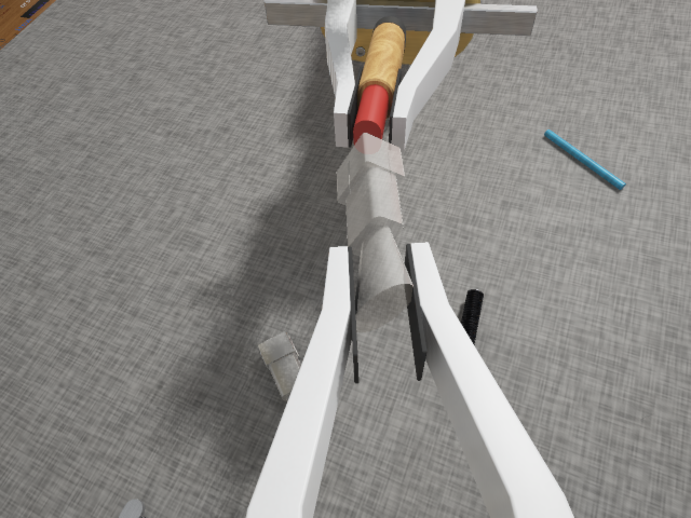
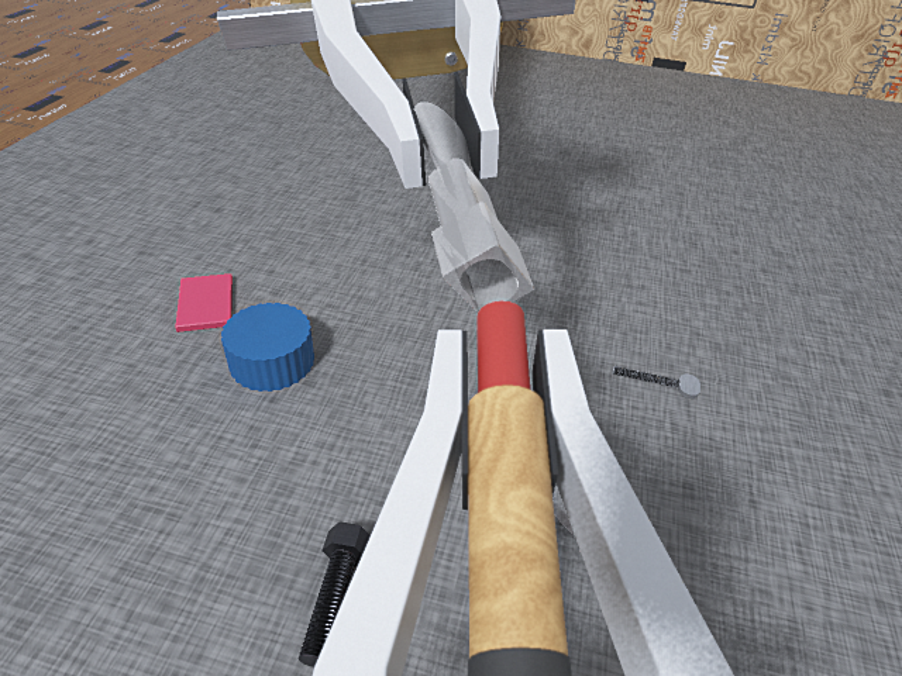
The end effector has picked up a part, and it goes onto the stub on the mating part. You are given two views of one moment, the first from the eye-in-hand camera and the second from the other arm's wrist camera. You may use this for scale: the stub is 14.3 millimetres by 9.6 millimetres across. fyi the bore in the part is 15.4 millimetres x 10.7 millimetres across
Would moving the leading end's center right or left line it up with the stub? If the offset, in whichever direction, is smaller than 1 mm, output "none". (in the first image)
left

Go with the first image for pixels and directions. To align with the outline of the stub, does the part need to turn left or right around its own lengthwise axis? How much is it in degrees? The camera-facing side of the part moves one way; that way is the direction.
left, 30.8°

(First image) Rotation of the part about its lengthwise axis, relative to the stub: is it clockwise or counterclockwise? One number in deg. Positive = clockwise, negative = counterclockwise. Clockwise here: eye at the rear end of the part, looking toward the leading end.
+30.8

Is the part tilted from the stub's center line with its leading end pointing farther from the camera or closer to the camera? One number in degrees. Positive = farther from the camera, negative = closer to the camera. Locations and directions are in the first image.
+2.5

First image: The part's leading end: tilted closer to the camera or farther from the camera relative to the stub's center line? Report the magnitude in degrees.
farther, 2.5°

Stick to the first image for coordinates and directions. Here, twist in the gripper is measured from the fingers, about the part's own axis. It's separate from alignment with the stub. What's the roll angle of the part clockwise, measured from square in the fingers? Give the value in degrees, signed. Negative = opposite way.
+30.8

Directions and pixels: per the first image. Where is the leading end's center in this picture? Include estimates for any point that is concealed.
[367, 160]

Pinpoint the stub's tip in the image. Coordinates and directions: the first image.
[367, 137]

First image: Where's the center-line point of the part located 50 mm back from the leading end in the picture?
[379, 285]

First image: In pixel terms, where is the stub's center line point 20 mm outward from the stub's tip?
[358, 177]

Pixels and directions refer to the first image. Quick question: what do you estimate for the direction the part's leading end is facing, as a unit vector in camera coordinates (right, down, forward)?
[-0.03, -0.78, 0.63]

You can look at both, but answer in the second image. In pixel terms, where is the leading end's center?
[489, 283]

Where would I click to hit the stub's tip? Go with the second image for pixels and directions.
[500, 324]

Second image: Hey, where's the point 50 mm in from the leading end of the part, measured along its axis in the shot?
[447, 151]

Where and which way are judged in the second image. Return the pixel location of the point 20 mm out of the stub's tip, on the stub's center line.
[496, 257]

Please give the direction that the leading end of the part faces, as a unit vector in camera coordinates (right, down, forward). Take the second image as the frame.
[0.19, 0.76, -0.62]

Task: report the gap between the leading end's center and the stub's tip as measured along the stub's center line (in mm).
12 mm

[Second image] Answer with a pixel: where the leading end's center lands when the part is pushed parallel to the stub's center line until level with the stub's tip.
[491, 324]

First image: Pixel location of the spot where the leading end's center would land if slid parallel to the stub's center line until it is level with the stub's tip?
[372, 138]

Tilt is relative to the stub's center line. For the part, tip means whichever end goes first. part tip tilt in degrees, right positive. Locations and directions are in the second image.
11.4
